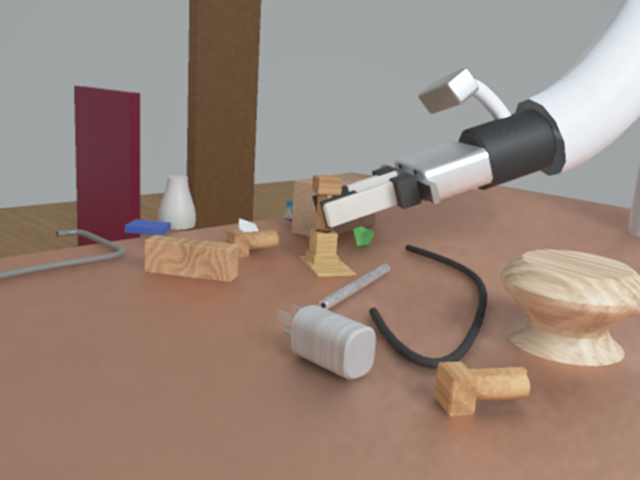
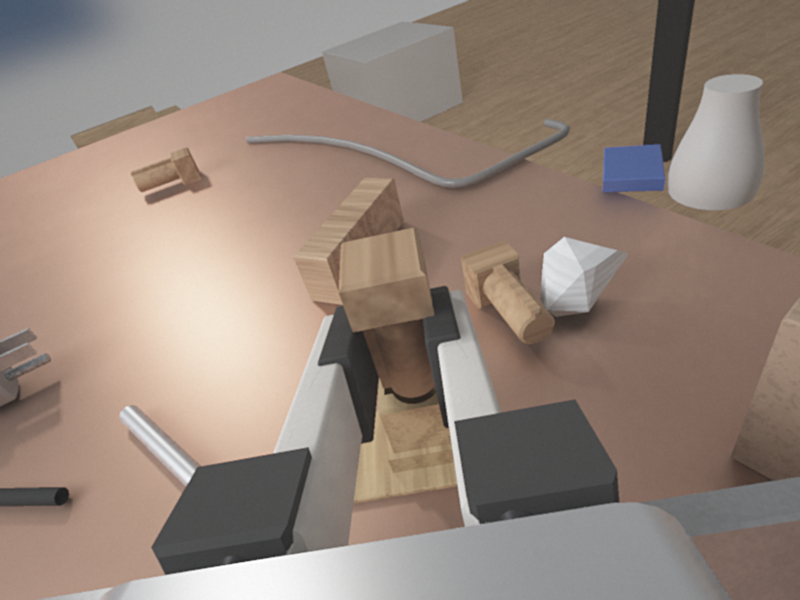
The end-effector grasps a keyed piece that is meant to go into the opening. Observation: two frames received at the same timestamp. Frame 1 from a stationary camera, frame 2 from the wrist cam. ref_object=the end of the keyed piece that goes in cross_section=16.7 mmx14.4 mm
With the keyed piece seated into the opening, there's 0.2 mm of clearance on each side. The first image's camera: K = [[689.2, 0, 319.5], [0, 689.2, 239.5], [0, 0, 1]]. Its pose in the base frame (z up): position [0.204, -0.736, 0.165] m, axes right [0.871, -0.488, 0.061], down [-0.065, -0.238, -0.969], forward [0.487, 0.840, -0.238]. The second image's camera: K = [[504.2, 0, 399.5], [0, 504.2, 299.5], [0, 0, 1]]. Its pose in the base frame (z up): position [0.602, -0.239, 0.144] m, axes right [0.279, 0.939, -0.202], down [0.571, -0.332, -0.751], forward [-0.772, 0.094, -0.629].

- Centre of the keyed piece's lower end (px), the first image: (323, 228)
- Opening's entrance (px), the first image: (323, 230)
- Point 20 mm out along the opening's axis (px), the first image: (325, 208)
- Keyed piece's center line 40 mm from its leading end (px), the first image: (326, 183)
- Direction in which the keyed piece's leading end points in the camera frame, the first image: [-0.06, 0.97, 0.24]
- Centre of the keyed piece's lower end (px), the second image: (414, 380)
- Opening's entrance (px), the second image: (415, 384)
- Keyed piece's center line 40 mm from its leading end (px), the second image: (384, 274)
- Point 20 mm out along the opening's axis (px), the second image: (402, 337)
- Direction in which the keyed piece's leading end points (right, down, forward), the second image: [0.20, 0.75, 0.63]
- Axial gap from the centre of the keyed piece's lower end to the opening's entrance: 1.9 mm
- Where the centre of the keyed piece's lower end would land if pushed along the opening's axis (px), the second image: (415, 384)
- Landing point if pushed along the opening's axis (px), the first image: (323, 230)
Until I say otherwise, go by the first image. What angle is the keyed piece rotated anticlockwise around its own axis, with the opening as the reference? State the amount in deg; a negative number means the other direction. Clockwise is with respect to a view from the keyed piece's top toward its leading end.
0
